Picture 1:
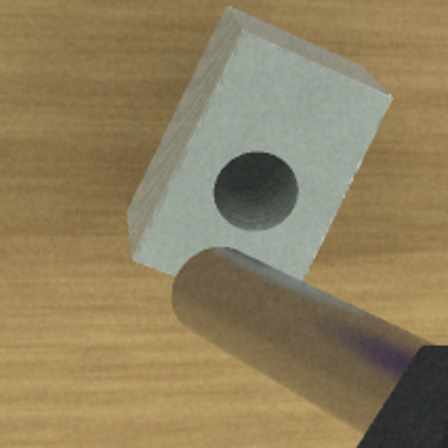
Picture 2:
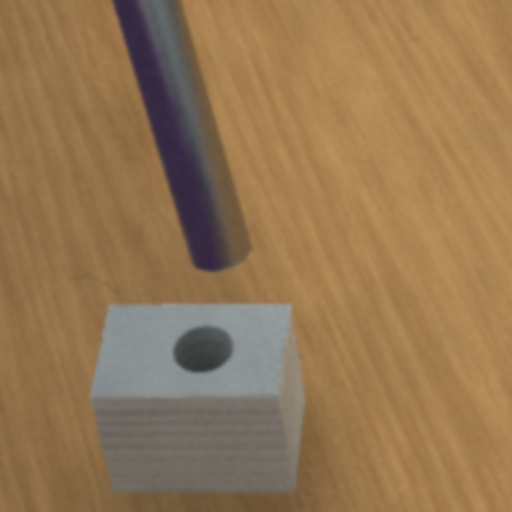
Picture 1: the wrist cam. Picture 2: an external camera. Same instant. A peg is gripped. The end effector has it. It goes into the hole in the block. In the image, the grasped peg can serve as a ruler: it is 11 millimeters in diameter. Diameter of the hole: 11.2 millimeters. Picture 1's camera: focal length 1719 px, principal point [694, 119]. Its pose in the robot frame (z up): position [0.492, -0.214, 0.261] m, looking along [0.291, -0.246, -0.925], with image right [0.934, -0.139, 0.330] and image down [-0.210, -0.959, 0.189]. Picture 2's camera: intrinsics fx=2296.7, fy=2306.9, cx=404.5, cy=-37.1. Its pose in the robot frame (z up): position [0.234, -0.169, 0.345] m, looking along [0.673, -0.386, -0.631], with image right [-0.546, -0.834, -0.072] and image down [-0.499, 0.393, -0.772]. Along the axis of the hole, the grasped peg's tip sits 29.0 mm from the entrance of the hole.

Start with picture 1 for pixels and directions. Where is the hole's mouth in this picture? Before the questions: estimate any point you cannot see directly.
[256, 191]
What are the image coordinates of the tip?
[213, 290]
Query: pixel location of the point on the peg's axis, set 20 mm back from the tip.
[284, 328]
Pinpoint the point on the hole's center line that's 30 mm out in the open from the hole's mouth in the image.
[280, 248]
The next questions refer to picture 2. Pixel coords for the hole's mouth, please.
[203, 349]
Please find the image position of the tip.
[223, 258]
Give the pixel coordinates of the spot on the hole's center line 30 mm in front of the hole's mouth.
[181, 234]
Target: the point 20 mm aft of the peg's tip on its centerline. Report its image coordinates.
[193, 157]
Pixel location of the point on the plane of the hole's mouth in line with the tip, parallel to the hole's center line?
[242, 369]
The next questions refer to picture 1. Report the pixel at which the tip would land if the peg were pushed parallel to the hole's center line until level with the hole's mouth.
[197, 229]
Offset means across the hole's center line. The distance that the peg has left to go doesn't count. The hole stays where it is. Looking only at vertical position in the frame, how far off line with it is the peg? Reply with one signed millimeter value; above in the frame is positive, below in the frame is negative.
-4.6 mm
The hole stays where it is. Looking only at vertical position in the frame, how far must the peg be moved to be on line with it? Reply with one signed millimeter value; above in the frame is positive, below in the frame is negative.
+4.6 mm
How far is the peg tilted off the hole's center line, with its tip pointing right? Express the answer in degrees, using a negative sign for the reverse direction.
-18
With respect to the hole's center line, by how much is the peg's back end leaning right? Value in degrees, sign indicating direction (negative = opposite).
18
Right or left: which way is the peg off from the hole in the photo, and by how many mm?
Left, 7.9 mm
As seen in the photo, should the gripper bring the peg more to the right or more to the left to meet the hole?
It should bring it more to the right.
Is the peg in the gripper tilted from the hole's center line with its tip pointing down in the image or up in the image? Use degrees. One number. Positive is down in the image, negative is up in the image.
1
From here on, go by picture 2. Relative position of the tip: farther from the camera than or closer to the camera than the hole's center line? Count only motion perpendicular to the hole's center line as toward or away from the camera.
Closer
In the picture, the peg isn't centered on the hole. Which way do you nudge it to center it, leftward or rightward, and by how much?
Leftward, 6.3 mm
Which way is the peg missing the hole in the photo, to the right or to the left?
It's missing it to the right.
